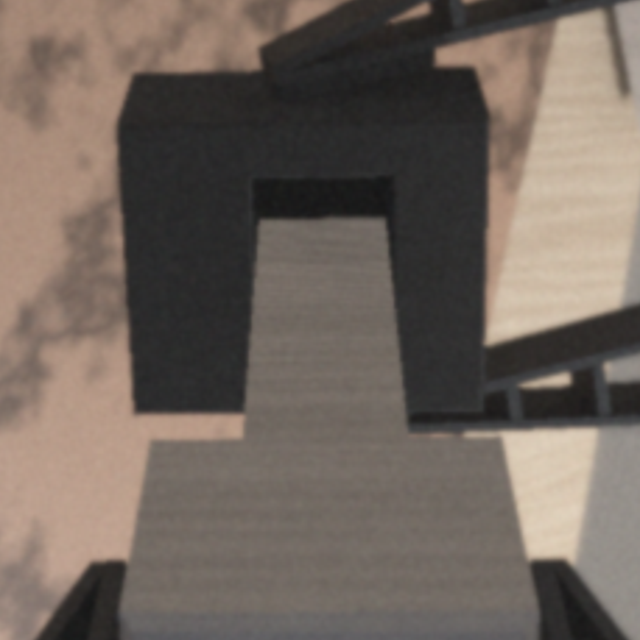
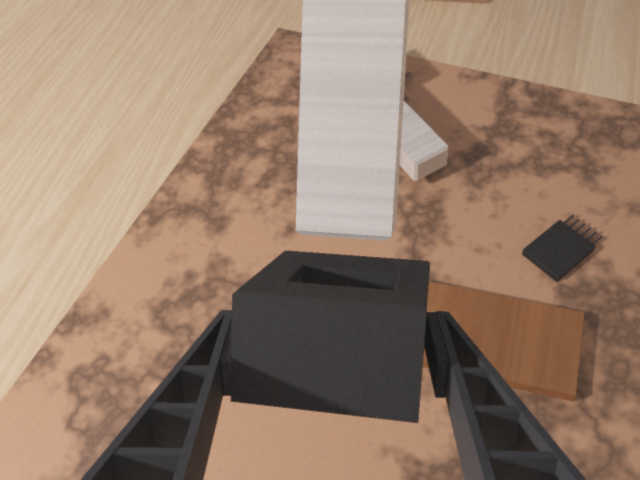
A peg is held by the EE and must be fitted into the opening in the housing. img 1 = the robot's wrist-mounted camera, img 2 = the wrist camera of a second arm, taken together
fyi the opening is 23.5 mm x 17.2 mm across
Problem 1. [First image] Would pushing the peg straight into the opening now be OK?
Yes. It's lined up and straight, so slide it straight in.
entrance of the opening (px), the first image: (322, 267)
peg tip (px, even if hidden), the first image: (323, 298)
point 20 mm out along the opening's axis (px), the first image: (323, 330)
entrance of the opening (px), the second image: (345, 276)
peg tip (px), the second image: (347, 233)
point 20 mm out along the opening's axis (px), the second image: (349, 189)
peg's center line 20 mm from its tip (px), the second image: (351, 143)
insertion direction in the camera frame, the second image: [-0.04, 0.98, 0.19]
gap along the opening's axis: 10 mm
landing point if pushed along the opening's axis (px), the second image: (345, 276)
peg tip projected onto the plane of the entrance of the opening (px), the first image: (322, 267)
